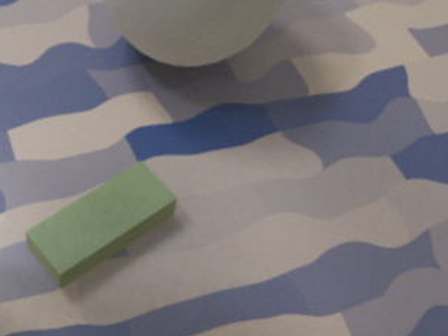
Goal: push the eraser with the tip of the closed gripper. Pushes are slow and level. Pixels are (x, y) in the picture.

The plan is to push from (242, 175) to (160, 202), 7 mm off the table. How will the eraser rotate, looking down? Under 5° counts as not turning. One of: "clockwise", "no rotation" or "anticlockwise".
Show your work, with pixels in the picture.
In the picture, it goes mostly left.
The center of mass is at (102, 223).
The push's line passes through the center of mass.
Pushing left, through the center of mass, slides it with almost no turn.
Answer: no rotation
